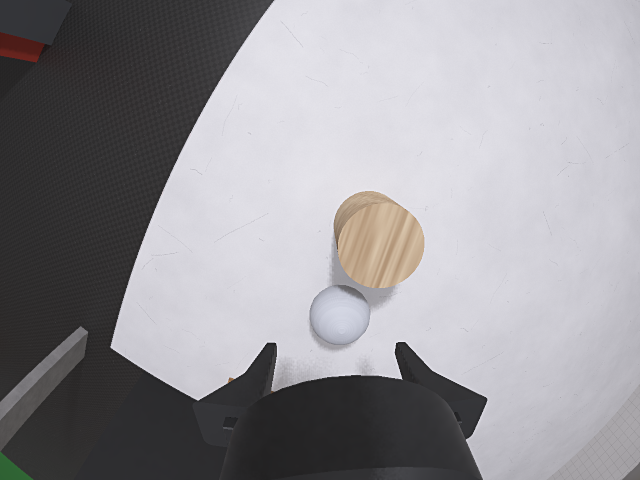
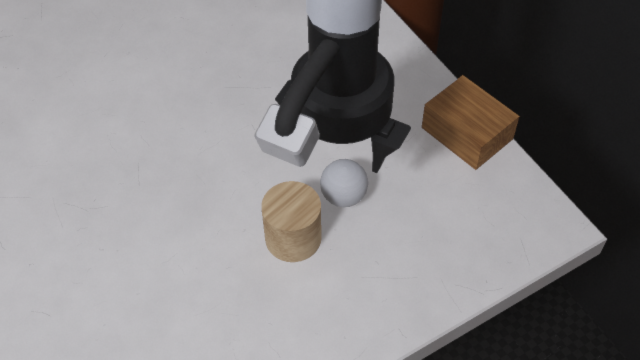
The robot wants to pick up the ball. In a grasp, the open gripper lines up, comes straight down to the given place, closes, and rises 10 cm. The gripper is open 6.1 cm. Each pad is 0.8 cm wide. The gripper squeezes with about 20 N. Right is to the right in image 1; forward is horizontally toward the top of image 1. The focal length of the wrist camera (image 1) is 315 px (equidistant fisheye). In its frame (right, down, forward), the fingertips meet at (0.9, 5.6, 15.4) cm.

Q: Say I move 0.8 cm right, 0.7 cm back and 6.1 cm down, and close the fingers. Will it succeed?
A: No
